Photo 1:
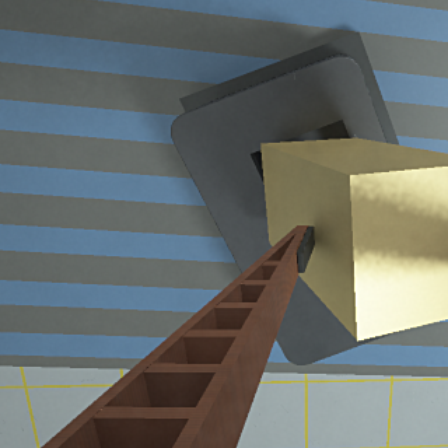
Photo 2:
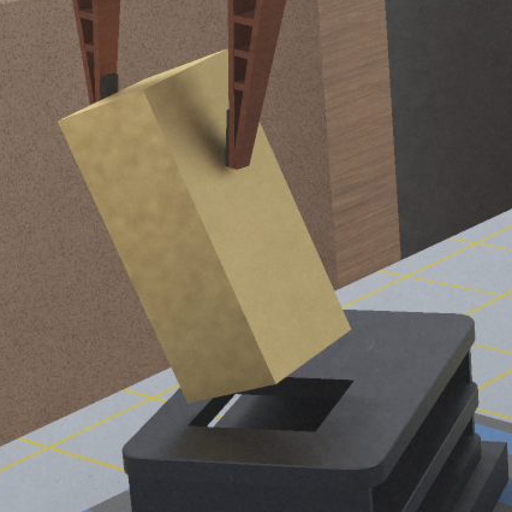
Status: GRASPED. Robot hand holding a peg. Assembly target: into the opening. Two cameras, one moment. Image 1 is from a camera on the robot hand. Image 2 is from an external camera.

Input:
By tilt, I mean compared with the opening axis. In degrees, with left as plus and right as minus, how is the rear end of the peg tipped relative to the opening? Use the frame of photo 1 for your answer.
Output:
-18°
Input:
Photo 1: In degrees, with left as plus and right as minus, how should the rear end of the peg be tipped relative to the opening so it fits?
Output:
+18°
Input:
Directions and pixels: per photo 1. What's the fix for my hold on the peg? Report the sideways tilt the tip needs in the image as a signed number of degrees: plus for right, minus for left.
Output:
18°
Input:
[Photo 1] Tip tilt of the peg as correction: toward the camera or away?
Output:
As correction, the tip should be tilted 11° toward the camera.
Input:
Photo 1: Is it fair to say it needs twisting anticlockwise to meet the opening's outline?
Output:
Yes
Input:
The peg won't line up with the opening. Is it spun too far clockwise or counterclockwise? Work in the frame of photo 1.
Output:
It's spun 20° too far clockwise.
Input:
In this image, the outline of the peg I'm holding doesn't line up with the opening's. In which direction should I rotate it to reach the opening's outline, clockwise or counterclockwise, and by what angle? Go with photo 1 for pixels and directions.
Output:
Counterclockwise, 20°.
